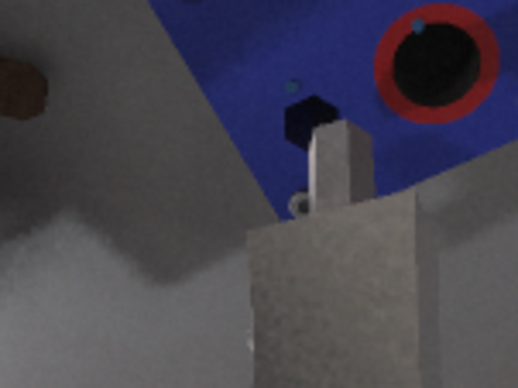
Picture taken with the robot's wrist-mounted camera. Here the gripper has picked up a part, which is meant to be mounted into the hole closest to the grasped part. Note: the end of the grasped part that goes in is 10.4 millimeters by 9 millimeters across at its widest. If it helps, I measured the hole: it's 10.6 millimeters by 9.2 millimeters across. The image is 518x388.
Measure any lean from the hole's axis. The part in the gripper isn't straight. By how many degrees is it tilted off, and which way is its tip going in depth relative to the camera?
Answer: 19°, tip toward the camera
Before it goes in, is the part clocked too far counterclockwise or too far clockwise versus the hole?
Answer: clockwise
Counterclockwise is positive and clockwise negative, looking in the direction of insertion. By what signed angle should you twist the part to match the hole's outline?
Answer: +7°
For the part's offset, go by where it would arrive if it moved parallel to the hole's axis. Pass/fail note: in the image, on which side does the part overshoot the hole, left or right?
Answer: Right
